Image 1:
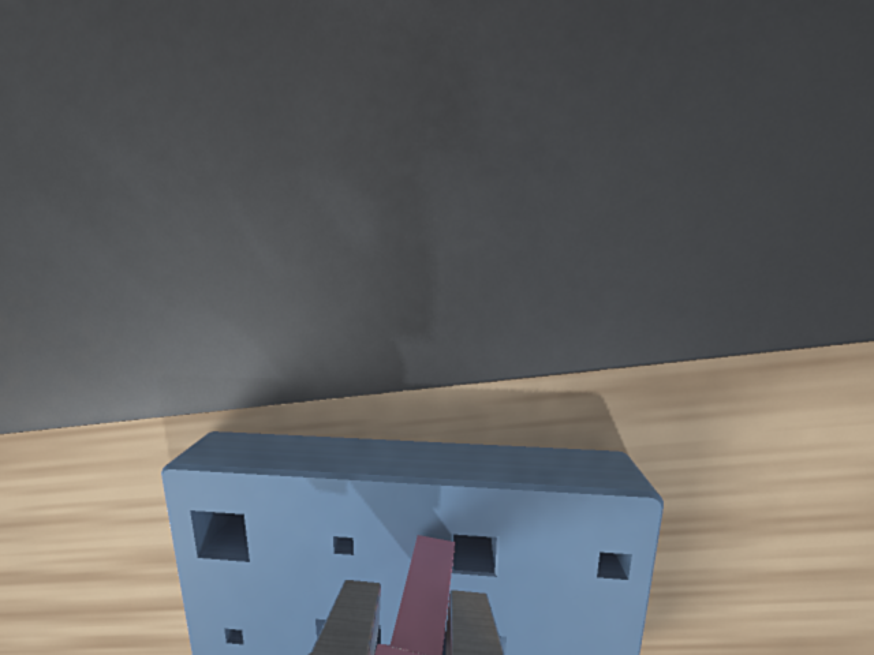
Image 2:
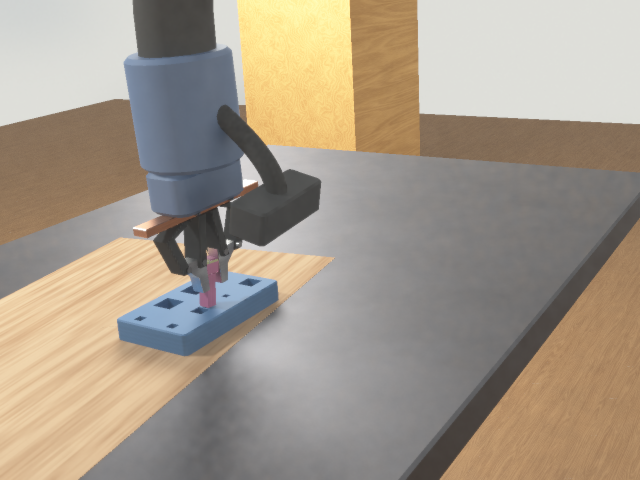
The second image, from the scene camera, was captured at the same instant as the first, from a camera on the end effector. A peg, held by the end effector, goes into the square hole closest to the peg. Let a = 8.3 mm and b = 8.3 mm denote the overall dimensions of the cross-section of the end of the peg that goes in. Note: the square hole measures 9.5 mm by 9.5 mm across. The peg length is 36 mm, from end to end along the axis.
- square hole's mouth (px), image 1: (474, 555)
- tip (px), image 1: (434, 554)
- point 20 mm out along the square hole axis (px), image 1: (479, 652)
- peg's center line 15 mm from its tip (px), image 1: (422, 619)
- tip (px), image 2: (208, 305)
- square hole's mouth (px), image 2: (200, 310)
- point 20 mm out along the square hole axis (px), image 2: (197, 284)
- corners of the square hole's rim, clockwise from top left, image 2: (190, 311), (199, 306), (209, 309), (201, 313)
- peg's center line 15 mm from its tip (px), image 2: (207, 285)
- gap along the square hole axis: 0.5 mm
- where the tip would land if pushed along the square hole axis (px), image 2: (208, 305)
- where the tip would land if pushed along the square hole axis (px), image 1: (434, 552)
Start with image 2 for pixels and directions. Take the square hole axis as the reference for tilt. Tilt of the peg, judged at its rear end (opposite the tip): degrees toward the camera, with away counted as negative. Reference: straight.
-3°
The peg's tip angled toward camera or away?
toward
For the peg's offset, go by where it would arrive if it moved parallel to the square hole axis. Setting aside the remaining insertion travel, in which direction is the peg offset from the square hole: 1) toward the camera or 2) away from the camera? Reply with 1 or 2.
2
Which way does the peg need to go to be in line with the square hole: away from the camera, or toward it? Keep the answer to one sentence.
It needs to go toward the camera.
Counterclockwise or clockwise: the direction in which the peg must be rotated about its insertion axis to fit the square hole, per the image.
counterclockwise
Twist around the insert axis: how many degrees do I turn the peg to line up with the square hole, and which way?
4°, counterclockwise
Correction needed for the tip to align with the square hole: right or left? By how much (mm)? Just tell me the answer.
5.9 mm left
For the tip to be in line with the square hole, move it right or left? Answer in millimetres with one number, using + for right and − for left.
-5.9
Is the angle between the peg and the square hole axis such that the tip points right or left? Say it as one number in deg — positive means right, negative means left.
-4
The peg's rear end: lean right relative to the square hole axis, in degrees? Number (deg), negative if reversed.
+4
